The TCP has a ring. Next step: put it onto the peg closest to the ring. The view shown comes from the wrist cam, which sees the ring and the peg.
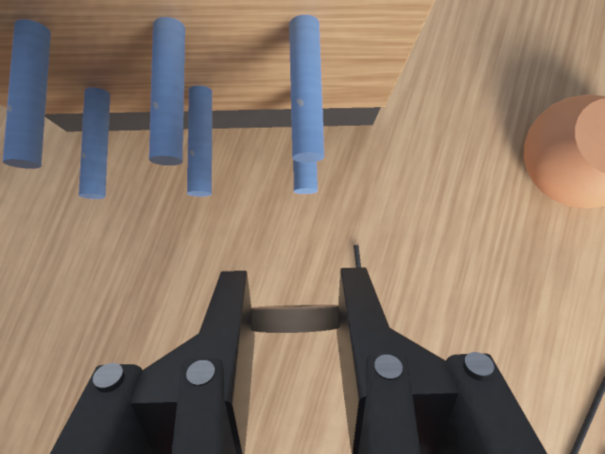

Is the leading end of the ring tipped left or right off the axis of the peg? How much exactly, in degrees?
0°
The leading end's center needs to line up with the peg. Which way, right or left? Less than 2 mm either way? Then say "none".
Right
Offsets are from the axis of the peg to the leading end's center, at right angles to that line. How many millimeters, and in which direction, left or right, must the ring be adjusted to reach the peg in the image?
4.3 mm, right
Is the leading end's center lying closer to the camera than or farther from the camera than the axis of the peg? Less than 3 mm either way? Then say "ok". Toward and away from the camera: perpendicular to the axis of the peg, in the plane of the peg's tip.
ok
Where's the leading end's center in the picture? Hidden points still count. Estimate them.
[294, 306]
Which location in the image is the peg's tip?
[308, 157]
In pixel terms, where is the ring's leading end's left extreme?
[251, 307]
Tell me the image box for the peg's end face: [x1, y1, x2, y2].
[292, 152, 324, 162]
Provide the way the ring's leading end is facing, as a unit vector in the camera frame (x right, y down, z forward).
[-0.03, -0.99, 0.15]
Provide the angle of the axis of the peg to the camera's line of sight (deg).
72
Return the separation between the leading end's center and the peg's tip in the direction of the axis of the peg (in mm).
36.7
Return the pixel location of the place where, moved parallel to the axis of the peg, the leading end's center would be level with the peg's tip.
[291, 157]
